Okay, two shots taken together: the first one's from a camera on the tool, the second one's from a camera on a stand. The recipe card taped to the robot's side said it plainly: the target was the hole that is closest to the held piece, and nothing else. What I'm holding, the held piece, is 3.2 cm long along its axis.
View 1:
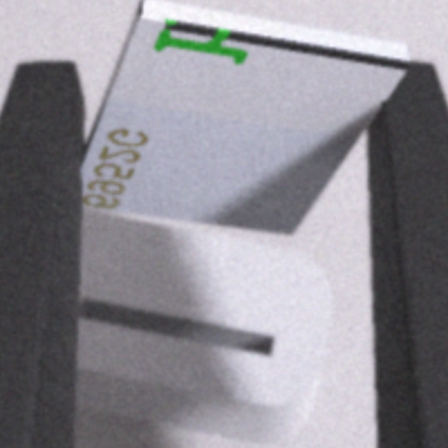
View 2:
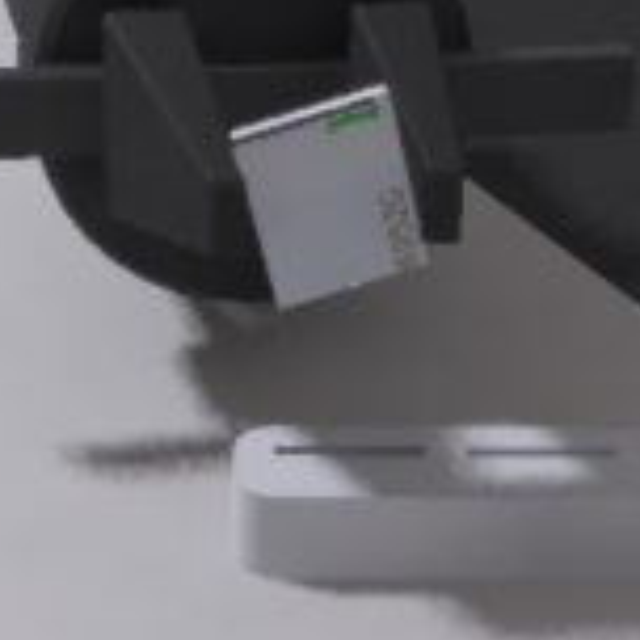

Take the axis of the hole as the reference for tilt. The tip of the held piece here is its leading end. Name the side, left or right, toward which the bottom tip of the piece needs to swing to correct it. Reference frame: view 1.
right
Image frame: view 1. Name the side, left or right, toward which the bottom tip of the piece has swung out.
left
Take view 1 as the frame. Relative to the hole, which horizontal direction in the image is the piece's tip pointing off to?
Left
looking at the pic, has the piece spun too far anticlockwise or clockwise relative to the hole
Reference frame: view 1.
anticlockwise
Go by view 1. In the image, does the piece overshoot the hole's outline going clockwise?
No.
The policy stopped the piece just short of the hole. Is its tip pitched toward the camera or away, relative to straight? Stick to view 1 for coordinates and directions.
Its tip is pitched toward the camera.
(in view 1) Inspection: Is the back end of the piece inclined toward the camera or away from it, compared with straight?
The back end is inclined 3° away from the camera.
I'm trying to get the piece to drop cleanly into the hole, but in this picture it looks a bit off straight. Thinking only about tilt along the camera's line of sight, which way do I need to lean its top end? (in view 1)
Toward the camera
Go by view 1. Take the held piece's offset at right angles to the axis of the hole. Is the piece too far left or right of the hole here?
right
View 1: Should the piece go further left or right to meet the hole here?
left
